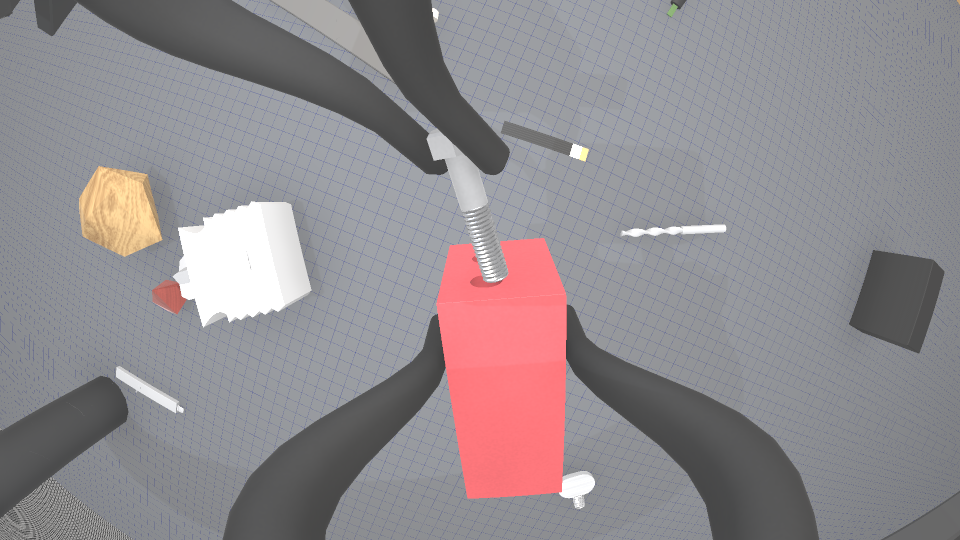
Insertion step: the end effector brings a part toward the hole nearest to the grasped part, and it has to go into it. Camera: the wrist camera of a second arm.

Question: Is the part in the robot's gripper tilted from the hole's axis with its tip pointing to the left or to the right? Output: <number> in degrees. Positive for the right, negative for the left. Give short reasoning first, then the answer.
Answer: Tip at [496, 276]
20 mm back along its center line: [470, 191]
If it were straight, that would be at [488, 186]
The difference has a component of 18.9 px to the left
At about 4.9 px/mm, that's 18.9 / 4.9 = 3.9 mm
Its back end leans asin(3.9 / 20) = 11° that way, so its tip points to the right
Answer: 11

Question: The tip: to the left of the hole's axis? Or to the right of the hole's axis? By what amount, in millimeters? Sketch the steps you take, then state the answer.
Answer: Tip at [496, 276], hole at [486, 280]
Gap along the axis ≈ 0.7 mm
Pushed straight in, it lands at [496, 279]
Its miss has a component of 10.0 px to the right
Scale that way ≈ 4.54 px/mm
Offset = 10.0 / 4.54 = 2.2 mm
Answer: 2.2 mm right

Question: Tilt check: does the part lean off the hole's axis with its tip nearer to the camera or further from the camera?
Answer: further

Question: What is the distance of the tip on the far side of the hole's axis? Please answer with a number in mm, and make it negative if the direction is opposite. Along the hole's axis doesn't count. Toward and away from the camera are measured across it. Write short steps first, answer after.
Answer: Tip at [496, 276], hole at [486, 280]
Gap along the axis ≈ 0.7 mm
Pushed straight in, it lands at [496, 279]
Its miss has a component of 0.8 px further from the camera
Scale that way ≈ 1.8 px/mm
Offset = 0.8 / 1.8 = 0.4 mm
Answer: 0.4
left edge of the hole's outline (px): [470, 282]
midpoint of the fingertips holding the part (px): [468, 164]
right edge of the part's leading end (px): [508, 272]
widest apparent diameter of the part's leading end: 26 px
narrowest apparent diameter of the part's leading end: 12 px
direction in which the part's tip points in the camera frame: [0.28, 0.86, 0.43]
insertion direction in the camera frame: [0.09, 0.92, 0.37]
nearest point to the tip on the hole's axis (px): [486, 277]
